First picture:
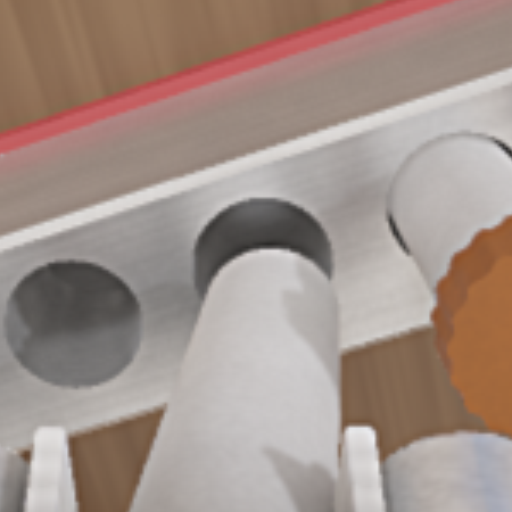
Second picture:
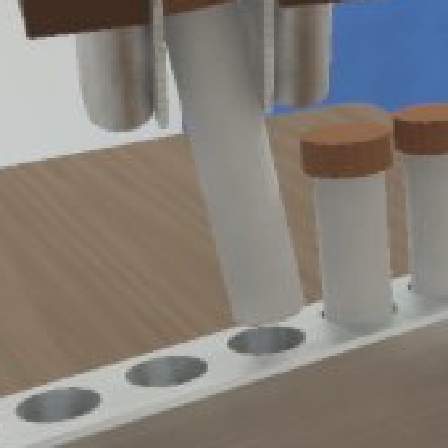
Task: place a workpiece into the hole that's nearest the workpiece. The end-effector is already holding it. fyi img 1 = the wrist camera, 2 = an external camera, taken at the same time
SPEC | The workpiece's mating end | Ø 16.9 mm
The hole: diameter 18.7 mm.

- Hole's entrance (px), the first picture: [262, 265]
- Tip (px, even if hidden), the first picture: [272, 310]
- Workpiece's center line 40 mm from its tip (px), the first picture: [246, 457]
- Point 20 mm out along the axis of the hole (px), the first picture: [271, 326]
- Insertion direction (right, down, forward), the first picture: [0.00, -0.35, 0.94]
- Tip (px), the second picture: [270, 313]
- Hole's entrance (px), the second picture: [266, 340]
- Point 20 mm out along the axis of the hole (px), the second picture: [257, 258]
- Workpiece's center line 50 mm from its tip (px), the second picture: [219, 101]
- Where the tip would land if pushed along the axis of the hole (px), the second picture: [273, 344]
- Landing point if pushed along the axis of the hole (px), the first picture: [268, 289]
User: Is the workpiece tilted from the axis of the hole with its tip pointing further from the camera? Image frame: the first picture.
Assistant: Yes
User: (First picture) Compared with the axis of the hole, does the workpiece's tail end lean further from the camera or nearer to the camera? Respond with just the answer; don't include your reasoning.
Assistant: Nearer
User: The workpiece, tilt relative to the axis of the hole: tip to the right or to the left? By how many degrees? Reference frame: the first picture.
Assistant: Right, 6 degrees
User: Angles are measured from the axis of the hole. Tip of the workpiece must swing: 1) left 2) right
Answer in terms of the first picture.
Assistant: 1
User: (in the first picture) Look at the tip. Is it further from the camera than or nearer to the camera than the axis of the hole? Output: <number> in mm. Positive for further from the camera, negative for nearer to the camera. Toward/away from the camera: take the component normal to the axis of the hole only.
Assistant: 3.4
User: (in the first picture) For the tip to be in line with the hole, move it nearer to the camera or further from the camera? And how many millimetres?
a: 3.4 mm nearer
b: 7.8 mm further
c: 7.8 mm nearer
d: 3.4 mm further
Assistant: a
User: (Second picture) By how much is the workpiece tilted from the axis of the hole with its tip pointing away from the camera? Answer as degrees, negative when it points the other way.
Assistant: -1
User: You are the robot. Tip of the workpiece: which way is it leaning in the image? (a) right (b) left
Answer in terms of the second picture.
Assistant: a
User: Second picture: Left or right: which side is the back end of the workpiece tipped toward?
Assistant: Left
